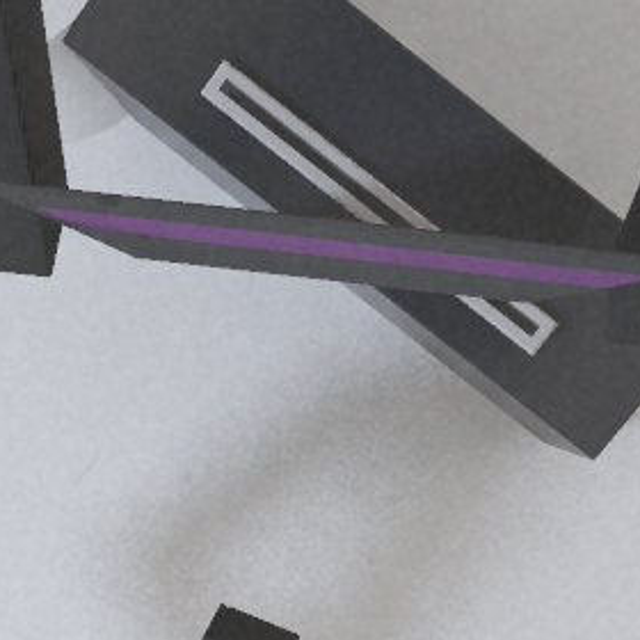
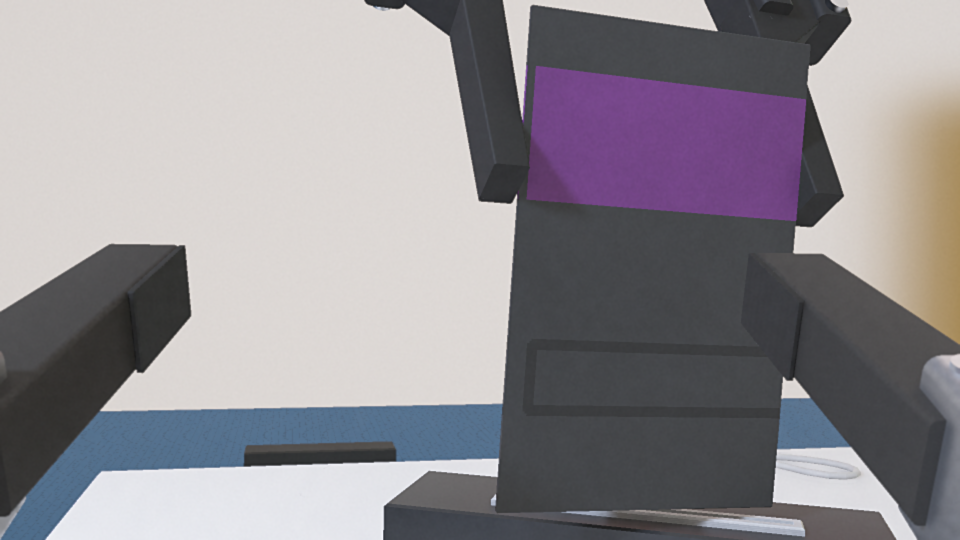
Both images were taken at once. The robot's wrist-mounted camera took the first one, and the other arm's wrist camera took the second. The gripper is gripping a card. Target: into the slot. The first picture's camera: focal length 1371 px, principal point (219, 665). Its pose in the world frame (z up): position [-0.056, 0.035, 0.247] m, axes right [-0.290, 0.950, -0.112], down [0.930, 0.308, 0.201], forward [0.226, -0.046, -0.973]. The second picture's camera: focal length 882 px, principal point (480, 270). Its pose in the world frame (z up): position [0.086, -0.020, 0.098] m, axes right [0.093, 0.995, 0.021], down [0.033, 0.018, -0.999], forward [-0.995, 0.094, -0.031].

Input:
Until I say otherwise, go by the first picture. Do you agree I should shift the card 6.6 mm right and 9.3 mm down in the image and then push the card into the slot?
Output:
No. That move goes the wrong way. Swing the card's tail end 2° left, pivoting on its tip. Roll it 31° clockwise, as seen from its tail end. Shift the card 6.6 mm right and 9.3 mm up in the image. Then slide it straight in.
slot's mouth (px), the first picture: (380, 208)
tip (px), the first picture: (330, 277)
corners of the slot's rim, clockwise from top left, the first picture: (229, 79), (537, 324), (529, 335), (220, 91)
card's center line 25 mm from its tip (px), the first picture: (331, 267)
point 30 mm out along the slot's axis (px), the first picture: (380, 176)
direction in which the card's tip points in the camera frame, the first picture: [0.07, -0.23, 0.97]
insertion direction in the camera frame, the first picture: [0.11, -0.20, 0.97]
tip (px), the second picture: (639, 509)
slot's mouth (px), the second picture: (642, 508)
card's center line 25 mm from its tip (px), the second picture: (650, 371)
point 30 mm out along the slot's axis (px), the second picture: (646, 352)
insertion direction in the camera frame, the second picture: [-0.02, 1.00, 0.03]
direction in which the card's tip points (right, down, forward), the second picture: [-0.07, 1.00, 0.04]
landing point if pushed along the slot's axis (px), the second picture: (639, 526)
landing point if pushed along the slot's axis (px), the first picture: (330, 279)

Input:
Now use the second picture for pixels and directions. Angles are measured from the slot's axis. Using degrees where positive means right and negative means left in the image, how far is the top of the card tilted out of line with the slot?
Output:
3°

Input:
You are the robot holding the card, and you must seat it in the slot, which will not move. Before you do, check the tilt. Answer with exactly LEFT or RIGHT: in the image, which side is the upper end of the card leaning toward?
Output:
RIGHT
